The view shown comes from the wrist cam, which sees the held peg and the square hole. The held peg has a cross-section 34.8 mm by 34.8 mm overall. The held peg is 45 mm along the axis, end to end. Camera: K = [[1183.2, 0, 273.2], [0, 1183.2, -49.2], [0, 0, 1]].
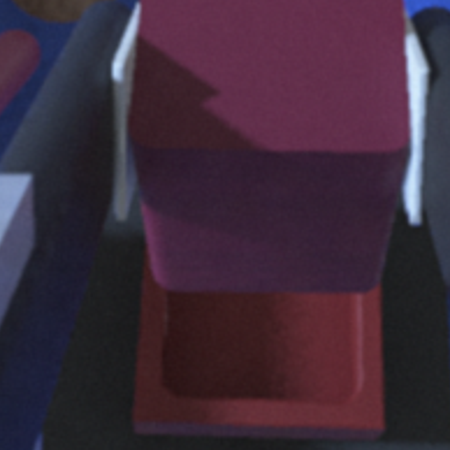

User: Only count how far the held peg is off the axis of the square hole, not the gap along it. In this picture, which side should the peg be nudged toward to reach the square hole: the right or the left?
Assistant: It should be nudged toward the right.
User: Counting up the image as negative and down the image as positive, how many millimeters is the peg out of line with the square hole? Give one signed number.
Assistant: -8.5 mm
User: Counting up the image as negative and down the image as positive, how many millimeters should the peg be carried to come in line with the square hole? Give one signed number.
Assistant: +8.5 mm
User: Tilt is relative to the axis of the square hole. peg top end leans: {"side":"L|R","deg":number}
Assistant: {"side":"L","deg":3}
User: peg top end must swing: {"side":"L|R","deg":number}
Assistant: {"side":"R","deg":3}
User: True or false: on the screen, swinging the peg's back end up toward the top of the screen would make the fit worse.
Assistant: True
